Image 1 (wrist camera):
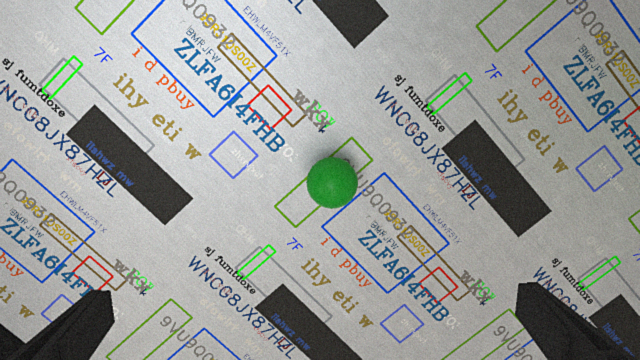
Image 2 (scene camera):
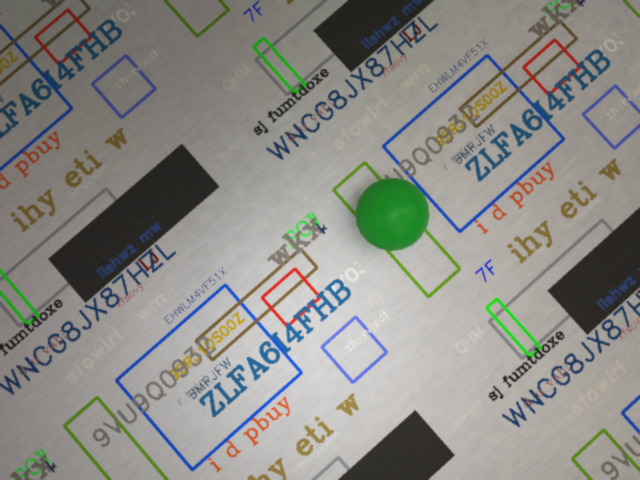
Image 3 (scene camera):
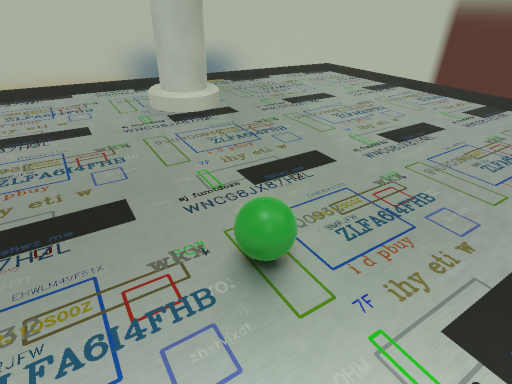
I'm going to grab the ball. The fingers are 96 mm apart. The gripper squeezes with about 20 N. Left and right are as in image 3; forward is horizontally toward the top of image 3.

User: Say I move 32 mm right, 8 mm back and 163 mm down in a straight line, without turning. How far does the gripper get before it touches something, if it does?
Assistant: All the way
